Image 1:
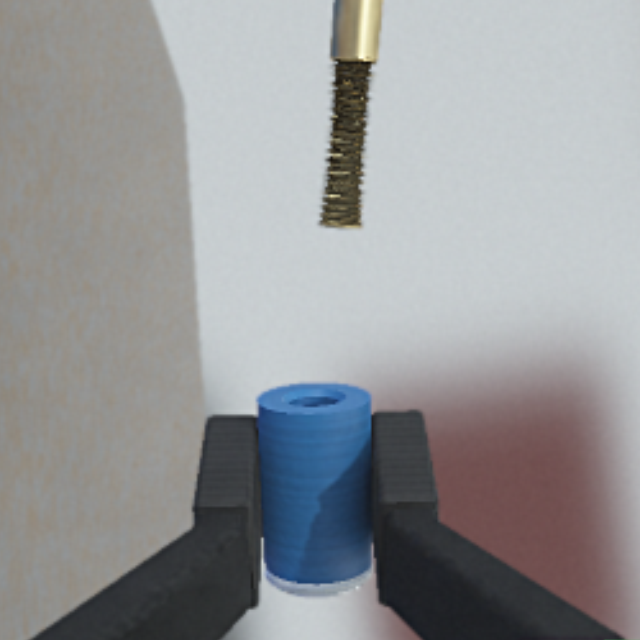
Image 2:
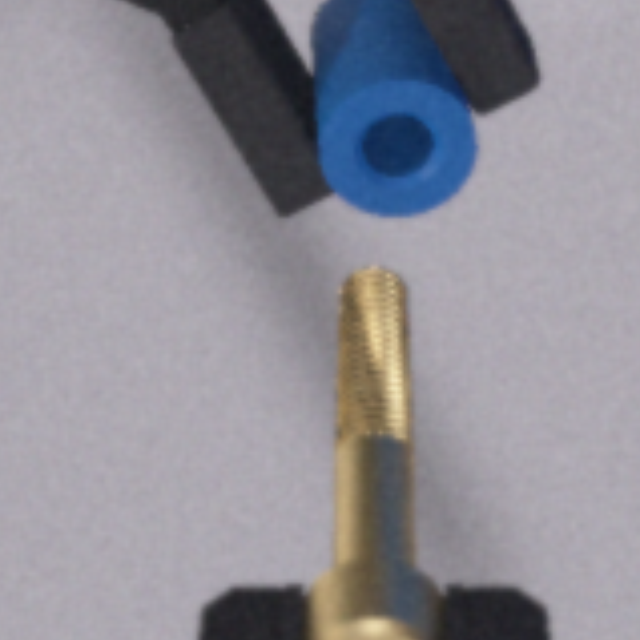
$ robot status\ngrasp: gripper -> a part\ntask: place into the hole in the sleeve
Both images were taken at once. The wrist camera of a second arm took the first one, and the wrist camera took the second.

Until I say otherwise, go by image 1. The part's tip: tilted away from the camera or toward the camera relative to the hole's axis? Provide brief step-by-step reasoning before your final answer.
If it were straight, the part would be seen about 83° from end-on
It's seen about 85° from end-on
Its tail end leans 85 - 83 = 2° away from the camera, so its tip points toward the camera
Answer: Toward
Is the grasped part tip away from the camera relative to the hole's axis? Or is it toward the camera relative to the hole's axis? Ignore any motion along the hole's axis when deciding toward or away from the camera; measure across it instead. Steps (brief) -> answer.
Image 1: tip at [340, 226], hole at [313, 397]
Image 2: tip at [374, 292], hole at [399, 150]
Let g be the gap along the axis, d the offset away from image 1's camera, and s the offset to the right in image 1
s ≈ 3.9 mm
In image 1 it looks 21.1 mm out along the axis: 0.96 g + 0.27 d = 21.1
In image 2 it looks 11.4 mm out along the axis: 0.51 g + 0.81 d + 0.29 s = 11.4
Solving: g = 22.4 mm, d = -1.4 mm
Answer: Toward
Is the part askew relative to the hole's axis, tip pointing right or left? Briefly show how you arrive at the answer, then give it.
Tip at [340, 226]
20 mm back along its center line: [354, 53]
If it were straight, that would be at [337, 53]
The difference has a component of 17.0 px right
At about 8.47 px/mm, that's 17.0 / 8.47 = 2.0 mm
Its tail end leans asin(2.0 / 20) = 6° that way, so its tip points left
Answer: Left
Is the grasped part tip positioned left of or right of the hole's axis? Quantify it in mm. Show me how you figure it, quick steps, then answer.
Tip at [340, 226], hole at [313, 397]
Gap along the axis ≈ 22.3 mm
Pushed straight in, it lands at [343, 399]
Its miss has a component of 29.2 px right
Scale that way ≈ 7.53 px/mm
Offset = 29.2 / 7.53 = 3.9 mm
Answer: Right, 3.9 mm
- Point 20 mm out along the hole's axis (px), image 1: [309, 244]
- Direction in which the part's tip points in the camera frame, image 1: [-0.07, 0.94, 0.33]
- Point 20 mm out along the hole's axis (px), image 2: [419, 267]
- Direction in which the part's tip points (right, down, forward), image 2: [0.00, -0.60, 0.80]
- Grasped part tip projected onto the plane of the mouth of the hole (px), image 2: [357, 159]
